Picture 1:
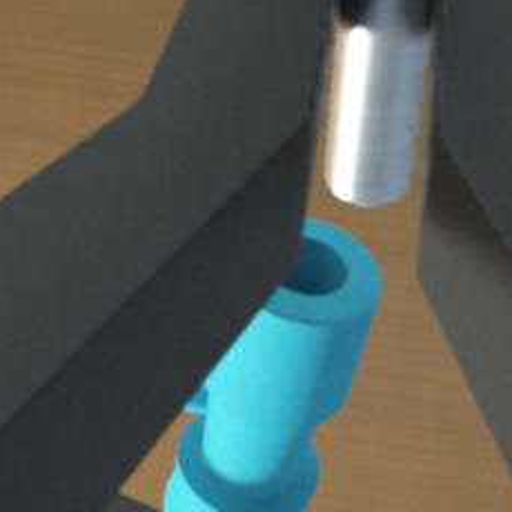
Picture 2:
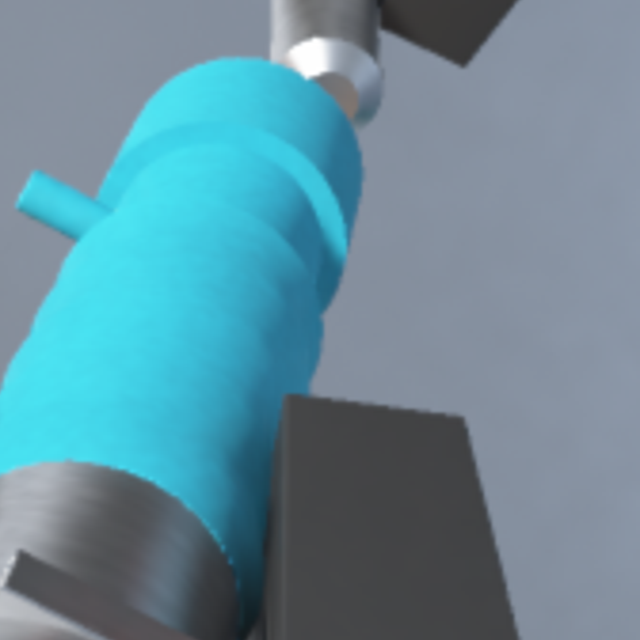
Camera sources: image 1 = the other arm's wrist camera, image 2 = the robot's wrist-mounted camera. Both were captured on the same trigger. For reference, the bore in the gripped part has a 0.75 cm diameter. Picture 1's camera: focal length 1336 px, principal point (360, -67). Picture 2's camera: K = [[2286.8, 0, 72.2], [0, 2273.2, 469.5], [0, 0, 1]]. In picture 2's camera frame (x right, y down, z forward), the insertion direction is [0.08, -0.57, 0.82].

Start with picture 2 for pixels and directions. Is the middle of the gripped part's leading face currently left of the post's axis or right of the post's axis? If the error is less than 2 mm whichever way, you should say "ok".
left
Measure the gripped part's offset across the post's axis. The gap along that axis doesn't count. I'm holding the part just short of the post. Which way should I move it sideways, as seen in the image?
Right.
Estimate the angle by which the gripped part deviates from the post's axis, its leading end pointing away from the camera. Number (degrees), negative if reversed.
8
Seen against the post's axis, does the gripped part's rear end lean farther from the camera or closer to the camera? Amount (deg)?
closer, 8°
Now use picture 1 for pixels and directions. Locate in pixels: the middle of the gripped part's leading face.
(305, 265)
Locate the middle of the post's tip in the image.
(366, 190)
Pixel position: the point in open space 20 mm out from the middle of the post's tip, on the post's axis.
(346, 369)
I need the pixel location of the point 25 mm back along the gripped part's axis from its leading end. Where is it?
(244, 475)
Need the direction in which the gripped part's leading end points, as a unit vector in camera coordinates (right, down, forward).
[0.24, -0.88, -0.42]
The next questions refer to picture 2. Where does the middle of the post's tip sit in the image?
(326, 101)
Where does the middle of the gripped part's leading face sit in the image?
(244, 171)
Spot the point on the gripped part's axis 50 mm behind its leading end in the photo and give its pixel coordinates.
(82, 600)
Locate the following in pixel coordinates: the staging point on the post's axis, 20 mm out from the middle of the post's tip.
(328, 261)
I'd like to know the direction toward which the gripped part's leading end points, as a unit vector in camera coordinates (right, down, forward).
[0.19, -0.44, 0.88]
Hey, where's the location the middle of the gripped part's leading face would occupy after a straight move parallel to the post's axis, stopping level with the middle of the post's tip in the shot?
(248, 95)
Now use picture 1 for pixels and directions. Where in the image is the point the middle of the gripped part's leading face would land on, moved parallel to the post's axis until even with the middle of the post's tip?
(313, 169)
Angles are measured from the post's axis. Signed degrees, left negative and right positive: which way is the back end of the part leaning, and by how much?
-9°
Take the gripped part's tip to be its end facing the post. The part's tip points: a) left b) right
b
